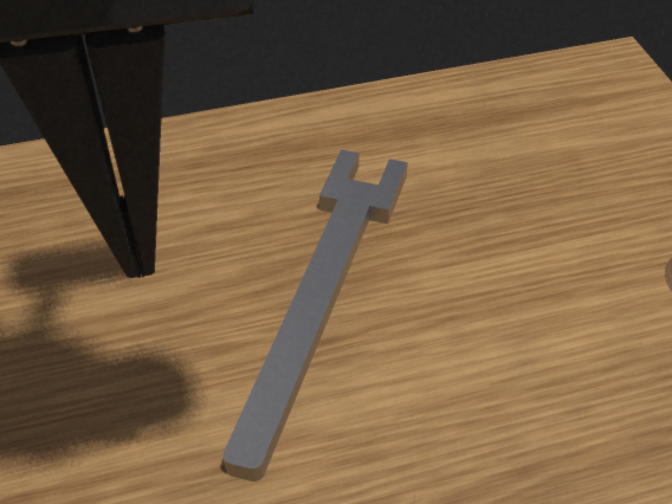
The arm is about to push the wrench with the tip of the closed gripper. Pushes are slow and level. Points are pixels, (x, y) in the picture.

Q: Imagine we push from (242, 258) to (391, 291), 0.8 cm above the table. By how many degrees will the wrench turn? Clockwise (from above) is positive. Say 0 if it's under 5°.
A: 21
